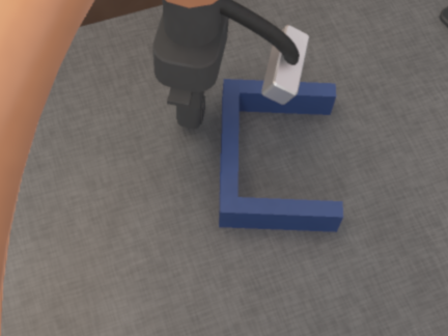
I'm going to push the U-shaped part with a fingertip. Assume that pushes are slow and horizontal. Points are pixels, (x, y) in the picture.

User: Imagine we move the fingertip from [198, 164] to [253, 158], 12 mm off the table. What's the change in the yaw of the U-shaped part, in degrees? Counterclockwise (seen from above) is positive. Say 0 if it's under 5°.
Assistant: 0
